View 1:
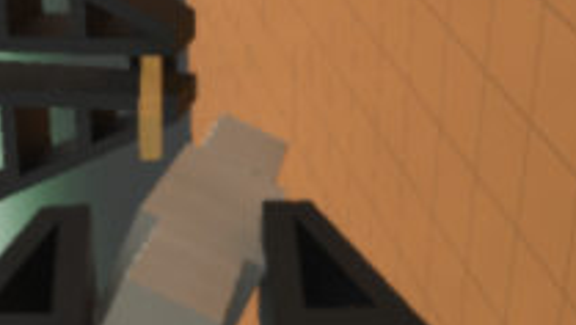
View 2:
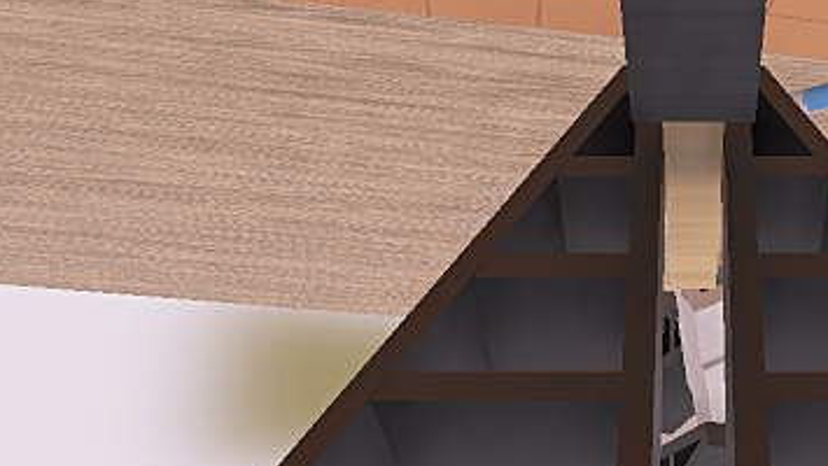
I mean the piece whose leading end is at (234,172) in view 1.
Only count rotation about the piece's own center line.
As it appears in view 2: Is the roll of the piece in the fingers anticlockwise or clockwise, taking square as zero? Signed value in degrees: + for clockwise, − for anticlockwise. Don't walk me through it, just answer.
-25
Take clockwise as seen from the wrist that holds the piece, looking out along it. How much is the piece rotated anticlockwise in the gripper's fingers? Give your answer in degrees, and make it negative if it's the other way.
-25
